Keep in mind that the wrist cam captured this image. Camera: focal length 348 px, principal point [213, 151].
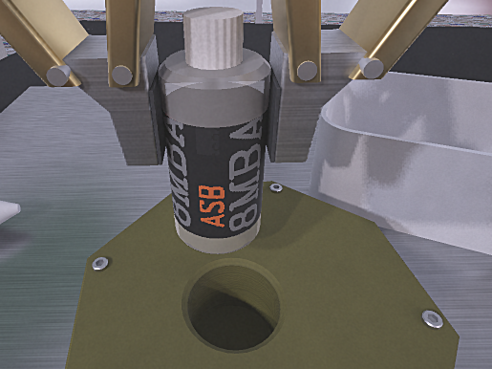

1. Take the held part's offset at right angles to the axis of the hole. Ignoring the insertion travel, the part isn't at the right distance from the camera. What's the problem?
It's too far from the camera.

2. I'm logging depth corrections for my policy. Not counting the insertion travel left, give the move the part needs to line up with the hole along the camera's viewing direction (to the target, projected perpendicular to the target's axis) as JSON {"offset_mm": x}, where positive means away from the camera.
{"offset_mm": -18.1}
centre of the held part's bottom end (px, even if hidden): [217, 224]
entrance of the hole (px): [233, 299]
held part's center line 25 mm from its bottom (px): [216, 169]
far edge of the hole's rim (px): [232, 262]
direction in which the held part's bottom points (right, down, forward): [0.02, 0.84, 0.55]
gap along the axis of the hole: 18.2 mm
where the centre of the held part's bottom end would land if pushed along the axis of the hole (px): [218, 258]
